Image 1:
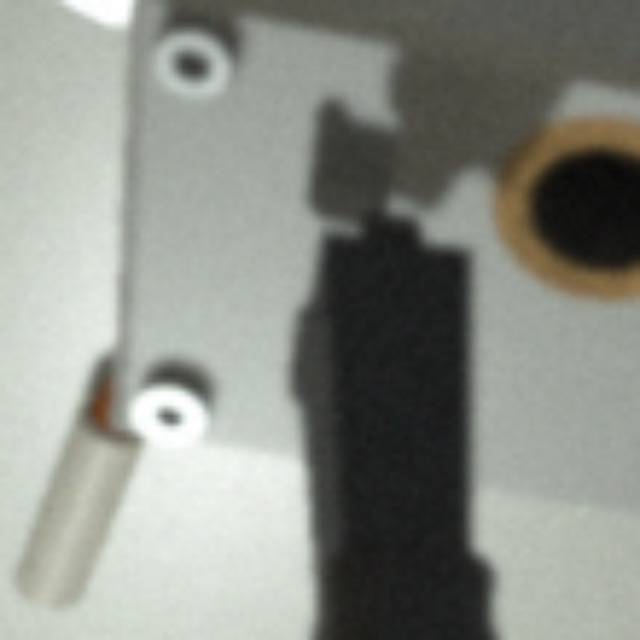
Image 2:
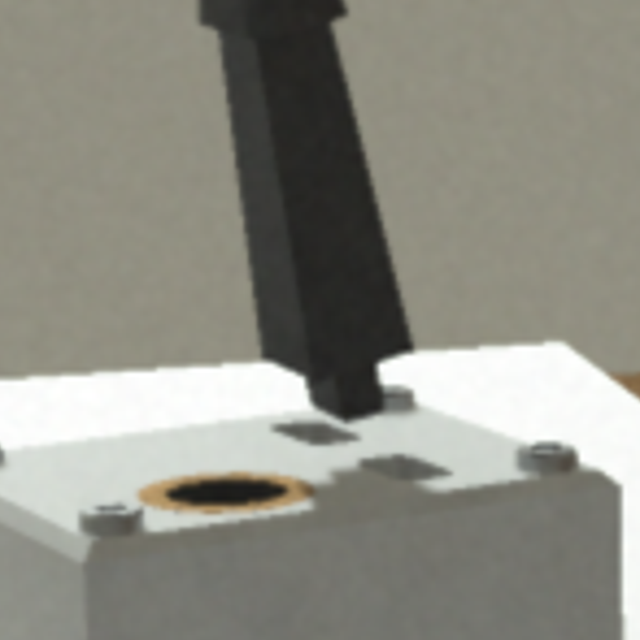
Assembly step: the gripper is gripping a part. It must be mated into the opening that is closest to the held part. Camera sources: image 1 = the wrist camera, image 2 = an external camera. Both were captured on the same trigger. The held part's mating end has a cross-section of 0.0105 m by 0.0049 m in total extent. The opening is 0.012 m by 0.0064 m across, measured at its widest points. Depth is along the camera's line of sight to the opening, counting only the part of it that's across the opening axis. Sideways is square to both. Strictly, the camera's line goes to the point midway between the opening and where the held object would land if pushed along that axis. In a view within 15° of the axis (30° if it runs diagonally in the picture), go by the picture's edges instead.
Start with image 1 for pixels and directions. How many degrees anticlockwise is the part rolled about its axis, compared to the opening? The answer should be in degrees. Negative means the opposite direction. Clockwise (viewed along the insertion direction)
-3
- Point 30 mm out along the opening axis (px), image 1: (276, 405)
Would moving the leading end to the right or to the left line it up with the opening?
Left
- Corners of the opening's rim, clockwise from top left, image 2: (348, 460), (404, 453), (460, 474), (403, 482)
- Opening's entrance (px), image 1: (352, 163)
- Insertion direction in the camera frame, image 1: [0.00, -0.61, 0.79]
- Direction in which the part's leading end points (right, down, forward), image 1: [-0.17, -0.63, 0.76]
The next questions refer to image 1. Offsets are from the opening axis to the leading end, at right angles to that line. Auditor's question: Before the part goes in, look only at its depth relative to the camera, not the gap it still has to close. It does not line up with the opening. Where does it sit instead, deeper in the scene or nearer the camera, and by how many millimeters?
Deeper in the scene, 4.2 mm
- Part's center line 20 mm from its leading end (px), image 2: (311, 218)
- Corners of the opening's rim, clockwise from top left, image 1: (317, 91), (401, 107), (385, 233), (304, 218)
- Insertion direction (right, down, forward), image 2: [0.03, 0.95, 0.30]
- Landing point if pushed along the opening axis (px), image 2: (349, 463)
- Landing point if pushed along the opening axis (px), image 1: (393, 221)
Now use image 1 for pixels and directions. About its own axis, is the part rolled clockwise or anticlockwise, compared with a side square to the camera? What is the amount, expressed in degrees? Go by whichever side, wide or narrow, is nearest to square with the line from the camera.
11° clockwise
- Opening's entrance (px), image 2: (404, 467)
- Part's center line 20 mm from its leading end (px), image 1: (388, 432)
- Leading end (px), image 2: (347, 408)
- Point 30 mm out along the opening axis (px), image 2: (397, 170)
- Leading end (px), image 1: (382, 263)
